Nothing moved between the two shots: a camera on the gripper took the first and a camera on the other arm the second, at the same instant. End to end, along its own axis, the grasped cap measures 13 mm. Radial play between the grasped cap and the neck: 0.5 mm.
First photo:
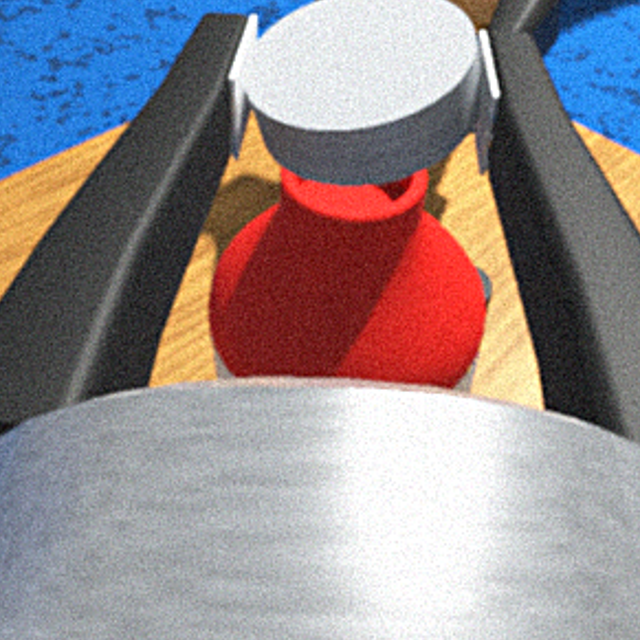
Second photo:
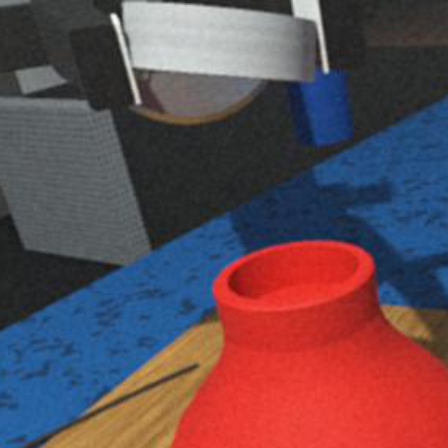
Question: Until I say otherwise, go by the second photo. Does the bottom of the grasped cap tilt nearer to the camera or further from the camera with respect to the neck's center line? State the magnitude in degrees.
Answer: Nearer, 8 degrees

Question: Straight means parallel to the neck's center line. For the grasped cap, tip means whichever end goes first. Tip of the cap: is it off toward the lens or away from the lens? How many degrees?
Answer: Toward the lens, 8°

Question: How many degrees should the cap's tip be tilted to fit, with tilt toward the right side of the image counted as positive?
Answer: 12°

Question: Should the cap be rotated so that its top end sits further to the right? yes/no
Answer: no

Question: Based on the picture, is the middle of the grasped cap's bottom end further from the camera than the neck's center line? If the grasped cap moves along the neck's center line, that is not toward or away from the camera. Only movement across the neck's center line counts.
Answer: Yes

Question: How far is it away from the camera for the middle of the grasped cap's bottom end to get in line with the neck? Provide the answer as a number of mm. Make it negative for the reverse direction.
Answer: -30.4
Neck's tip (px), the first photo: (353, 170)
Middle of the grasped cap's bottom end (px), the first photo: (370, 107)
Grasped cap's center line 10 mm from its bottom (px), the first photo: (361, 65)
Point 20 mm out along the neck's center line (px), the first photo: (357, 104)
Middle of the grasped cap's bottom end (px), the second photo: (222, 74)
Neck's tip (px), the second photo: (293, 271)
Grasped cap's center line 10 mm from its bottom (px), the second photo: (222, 28)
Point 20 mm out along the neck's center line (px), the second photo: (277, 187)
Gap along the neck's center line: 39.9 mm
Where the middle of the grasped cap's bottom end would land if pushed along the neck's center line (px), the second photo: (257, 232)
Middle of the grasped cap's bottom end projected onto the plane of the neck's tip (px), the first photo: (360, 256)

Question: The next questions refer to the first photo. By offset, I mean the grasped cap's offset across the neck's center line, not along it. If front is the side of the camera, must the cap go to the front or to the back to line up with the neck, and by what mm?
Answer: To the back, 31.0 mm.

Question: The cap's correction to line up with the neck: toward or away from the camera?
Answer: Away
